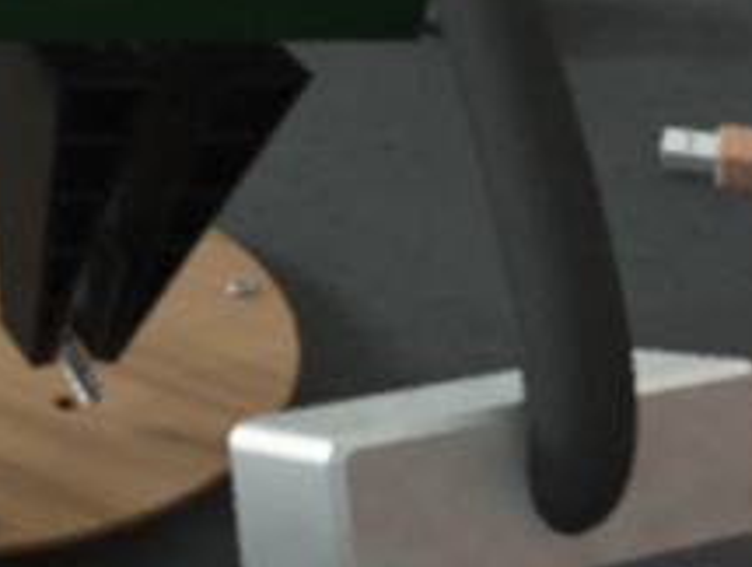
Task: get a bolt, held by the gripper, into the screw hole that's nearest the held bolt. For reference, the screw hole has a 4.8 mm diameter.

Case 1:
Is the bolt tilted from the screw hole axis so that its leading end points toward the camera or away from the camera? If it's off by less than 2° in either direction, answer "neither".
Toward
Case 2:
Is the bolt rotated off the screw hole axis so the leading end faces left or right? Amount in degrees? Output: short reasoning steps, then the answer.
Leading end at (95, 399)
10 mm back along its center line: (68, 351)
If it were straight, that would be at (97, 348)
The difference has a component of 28.8 px left
At about 5.7 px/mm, that's 28.8 / 5.7 = 5.1 mm
Its top leans asin(5.1 / 10) = 31° that way, so its leading end points right
Answer: Right, 31°
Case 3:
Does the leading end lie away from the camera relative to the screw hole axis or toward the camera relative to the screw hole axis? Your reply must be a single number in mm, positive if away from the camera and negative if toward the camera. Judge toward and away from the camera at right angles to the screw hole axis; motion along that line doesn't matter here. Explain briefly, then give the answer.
Leading end at (95, 399), screw hole at (66, 403)
Gap along the axis ≈ 4.7 mm
Pushed straight in, it lands at (95, 422)
Its miss has a component of 18.1 px toward the camera
Scale that way ≈ 3.03 px/mm
Offset = 18.1 / 3.03 = 6.0 mm
Answer: -6.0
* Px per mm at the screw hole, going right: 5.6
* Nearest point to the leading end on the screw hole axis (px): (67, 379)
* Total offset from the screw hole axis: 7.9 mm
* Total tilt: 31°
